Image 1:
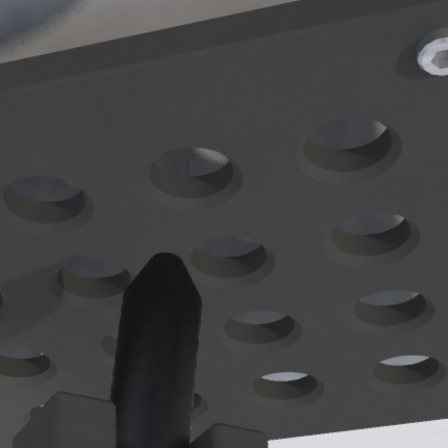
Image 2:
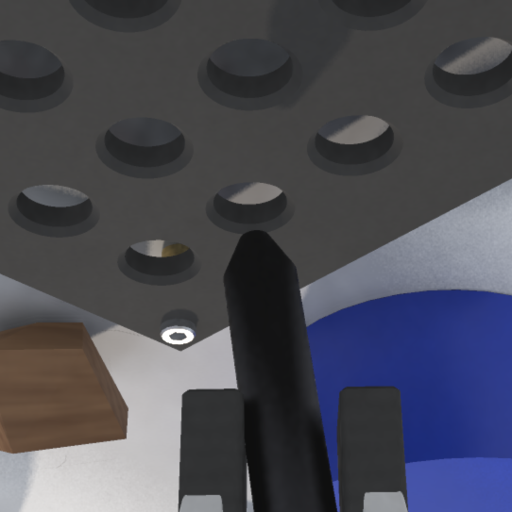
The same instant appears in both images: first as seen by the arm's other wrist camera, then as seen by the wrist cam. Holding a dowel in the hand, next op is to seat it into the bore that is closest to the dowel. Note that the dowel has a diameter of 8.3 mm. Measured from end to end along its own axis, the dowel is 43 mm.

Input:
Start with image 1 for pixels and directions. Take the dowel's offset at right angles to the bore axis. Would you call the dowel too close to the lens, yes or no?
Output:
No
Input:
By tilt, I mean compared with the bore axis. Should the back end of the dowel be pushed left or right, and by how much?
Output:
Right, 5°
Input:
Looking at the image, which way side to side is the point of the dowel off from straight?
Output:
Right
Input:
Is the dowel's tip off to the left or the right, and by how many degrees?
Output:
The right, 5°
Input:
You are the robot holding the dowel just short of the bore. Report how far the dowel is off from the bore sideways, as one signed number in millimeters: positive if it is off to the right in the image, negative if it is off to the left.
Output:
-2.7 mm
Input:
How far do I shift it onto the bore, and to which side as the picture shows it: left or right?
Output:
2.7 mm to the right
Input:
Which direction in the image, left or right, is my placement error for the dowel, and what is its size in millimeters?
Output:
Left, 2.7 mm
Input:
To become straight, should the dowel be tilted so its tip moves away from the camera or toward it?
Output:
It should be tilted so its tip moves toward the camera.
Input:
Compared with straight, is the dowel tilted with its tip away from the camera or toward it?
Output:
It's tilted with its tip away from the camera.
